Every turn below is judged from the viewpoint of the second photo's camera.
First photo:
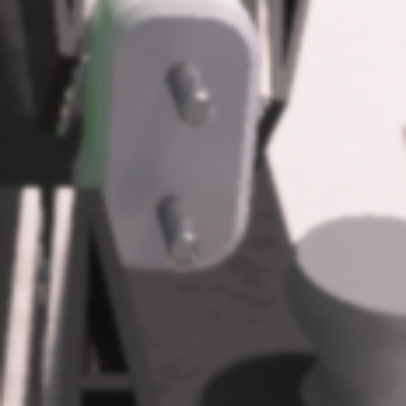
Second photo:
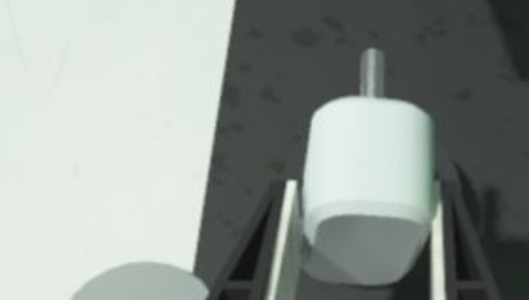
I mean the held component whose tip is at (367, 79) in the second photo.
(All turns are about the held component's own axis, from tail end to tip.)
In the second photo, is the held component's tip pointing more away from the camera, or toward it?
away
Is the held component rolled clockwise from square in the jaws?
yes
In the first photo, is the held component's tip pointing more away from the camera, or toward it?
toward
